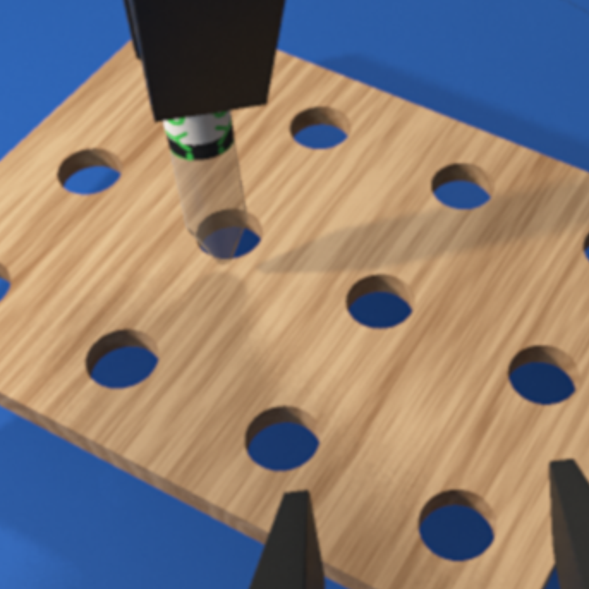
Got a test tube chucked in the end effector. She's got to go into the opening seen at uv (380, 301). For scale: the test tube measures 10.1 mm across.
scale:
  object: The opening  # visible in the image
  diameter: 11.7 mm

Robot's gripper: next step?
Tilt the test tube's top 8 degrees closer to the camera, pivoting on its bottom. Shift the test tube 26 mm right and 9 mm closer to the camera. Then slide it straight in.
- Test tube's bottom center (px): (224, 259)
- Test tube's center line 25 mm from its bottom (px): (202, 141)
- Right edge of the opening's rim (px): (414, 298)
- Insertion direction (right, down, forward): [-0.04, 0.65, 0.76]
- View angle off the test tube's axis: 48 degrees
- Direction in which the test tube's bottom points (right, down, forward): [0.02, 0.74, 0.67]

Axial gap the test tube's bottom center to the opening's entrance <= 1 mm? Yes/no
No
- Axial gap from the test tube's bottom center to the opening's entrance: 4 mm
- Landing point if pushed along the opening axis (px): (226, 273)
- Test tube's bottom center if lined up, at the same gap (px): (380, 287)
